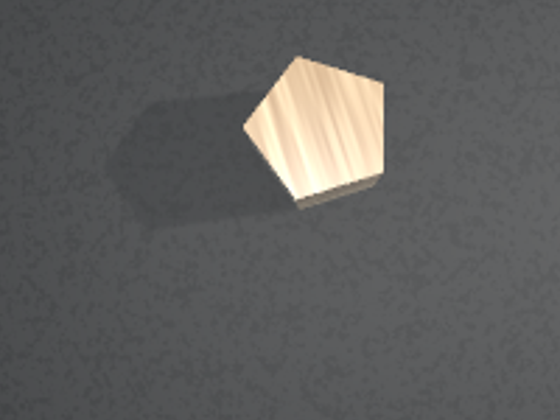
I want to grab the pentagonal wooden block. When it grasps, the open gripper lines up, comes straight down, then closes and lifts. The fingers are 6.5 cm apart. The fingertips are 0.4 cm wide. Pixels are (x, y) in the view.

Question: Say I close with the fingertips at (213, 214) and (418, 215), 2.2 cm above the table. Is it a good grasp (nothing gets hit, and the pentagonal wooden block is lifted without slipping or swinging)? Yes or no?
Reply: No
